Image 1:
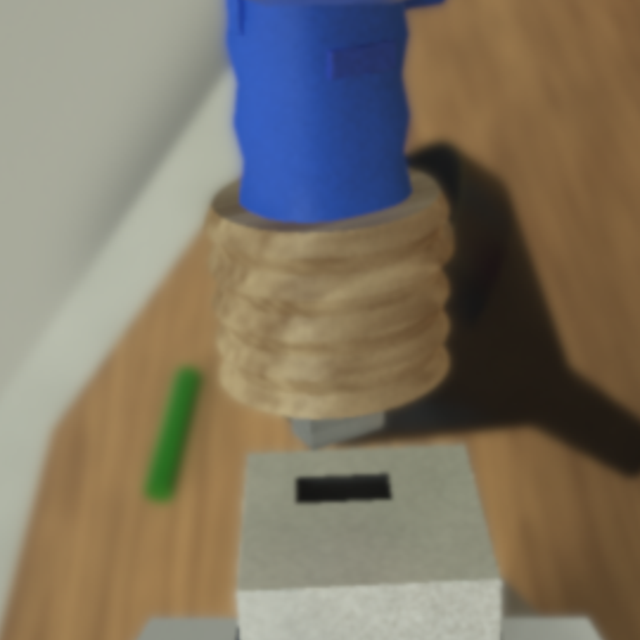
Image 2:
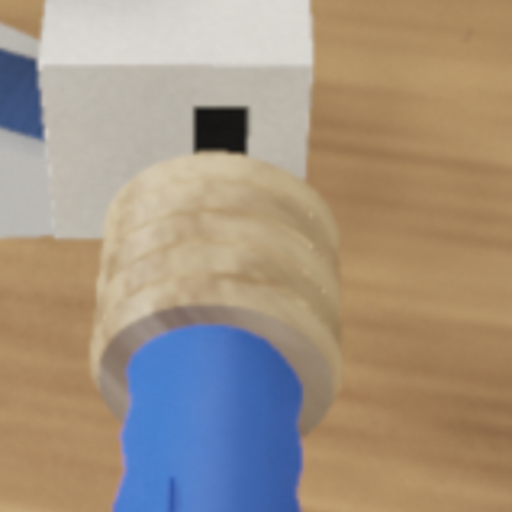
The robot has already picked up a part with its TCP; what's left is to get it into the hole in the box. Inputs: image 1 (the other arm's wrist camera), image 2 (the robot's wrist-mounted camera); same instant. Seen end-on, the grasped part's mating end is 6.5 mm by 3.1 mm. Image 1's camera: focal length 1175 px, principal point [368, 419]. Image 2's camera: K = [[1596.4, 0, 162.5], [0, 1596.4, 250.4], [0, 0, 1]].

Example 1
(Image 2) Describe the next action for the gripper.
Roll the part 30° clockwise, as seen from its tail end. Then push it straight in.
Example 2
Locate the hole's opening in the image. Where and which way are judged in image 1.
[343, 488]
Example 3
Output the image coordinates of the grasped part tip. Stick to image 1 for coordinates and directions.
[338, 431]
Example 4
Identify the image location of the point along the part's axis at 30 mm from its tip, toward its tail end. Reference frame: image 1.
[317, 30]
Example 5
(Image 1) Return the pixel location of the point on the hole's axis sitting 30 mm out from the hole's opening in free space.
[330, 105]
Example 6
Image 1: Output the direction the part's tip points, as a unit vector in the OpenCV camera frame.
[0.03, 0.87, 0.49]
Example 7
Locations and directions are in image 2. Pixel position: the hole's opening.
[220, 143]
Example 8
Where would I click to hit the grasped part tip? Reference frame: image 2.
[223, 187]
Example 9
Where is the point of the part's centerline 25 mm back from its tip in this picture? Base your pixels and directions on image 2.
[212, 458]
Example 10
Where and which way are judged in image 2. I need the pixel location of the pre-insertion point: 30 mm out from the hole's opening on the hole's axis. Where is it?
[220, 464]
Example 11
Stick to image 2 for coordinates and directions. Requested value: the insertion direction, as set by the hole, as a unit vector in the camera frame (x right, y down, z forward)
[0.03, -0.72, 0.69]
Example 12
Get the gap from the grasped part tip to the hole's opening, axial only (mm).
5.0 mm
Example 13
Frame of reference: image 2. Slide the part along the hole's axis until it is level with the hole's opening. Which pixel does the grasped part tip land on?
[223, 141]
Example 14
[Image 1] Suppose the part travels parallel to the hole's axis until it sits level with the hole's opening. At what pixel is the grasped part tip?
[340, 487]
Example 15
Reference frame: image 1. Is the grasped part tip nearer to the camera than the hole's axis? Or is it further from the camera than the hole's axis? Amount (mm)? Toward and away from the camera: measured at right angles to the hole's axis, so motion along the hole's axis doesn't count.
Further, 0.2 mm
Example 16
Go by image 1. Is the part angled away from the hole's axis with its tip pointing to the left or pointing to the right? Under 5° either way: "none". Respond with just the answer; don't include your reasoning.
none
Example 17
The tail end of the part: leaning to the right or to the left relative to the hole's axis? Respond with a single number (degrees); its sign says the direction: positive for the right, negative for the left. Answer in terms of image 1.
-1
